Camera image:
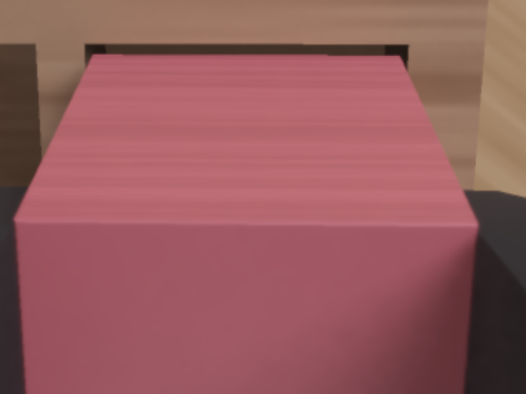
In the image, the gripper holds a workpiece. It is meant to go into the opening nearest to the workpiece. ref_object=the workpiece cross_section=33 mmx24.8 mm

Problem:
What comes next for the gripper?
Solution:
It's lined up and straight, so push it straight in.
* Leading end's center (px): [244, 163]
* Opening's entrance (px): [244, 161]
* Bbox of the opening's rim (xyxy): [84, 43, 409, 272]
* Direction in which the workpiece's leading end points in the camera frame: [0.04, -0.35, 0.94]

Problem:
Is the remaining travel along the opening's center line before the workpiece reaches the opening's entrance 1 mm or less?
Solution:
Yes
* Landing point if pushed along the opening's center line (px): [244, 162]
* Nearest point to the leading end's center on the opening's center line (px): [244, 162]
